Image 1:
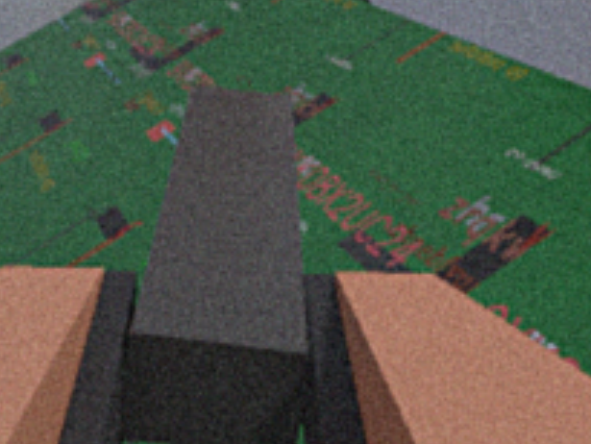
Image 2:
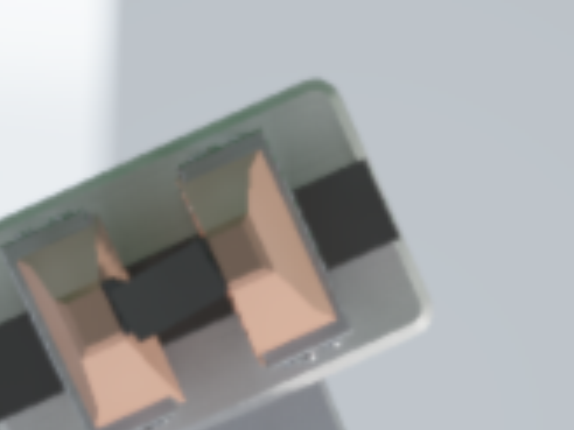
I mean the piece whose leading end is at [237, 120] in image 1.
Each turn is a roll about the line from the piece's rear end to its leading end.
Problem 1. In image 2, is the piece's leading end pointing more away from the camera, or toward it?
Toward
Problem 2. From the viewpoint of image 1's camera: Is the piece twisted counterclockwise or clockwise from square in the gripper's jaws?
Clockwise
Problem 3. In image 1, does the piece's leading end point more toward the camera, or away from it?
Away
